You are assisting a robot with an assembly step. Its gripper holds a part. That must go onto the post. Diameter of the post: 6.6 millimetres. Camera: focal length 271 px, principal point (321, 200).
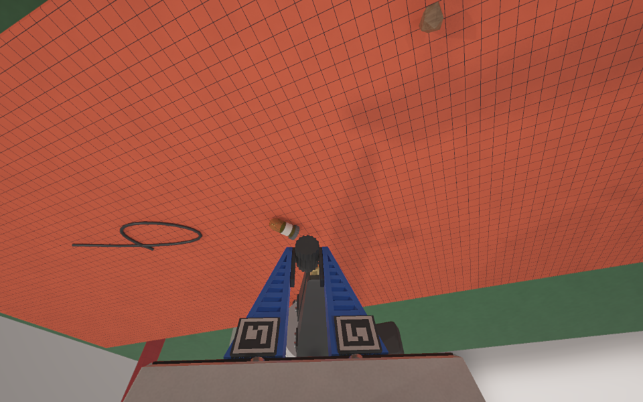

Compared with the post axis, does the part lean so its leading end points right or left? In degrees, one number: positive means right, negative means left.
0
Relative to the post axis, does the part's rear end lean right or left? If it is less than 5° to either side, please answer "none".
none
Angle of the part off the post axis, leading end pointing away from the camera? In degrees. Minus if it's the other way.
0
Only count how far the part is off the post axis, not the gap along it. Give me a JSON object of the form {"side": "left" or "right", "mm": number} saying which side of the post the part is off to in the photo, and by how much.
{"side": "left", "mm": 5}
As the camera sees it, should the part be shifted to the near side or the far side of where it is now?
the far side
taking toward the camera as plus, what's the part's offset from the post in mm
+9 mm
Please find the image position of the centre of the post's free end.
(314, 266)
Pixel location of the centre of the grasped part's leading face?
(307, 262)
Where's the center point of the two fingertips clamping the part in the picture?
(307, 250)
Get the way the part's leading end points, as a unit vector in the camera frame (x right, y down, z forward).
[-0.04, 0.69, 0.72]
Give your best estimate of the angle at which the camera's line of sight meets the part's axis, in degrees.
31°
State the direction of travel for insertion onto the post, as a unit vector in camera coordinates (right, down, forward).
[-0.04, 0.69, 0.72]
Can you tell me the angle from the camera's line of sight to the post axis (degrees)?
30°
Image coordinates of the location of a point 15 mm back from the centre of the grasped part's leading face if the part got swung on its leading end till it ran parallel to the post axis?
(307, 249)
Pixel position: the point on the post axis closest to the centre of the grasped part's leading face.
(315, 250)
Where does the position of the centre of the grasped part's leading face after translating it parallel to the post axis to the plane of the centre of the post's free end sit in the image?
(307, 278)
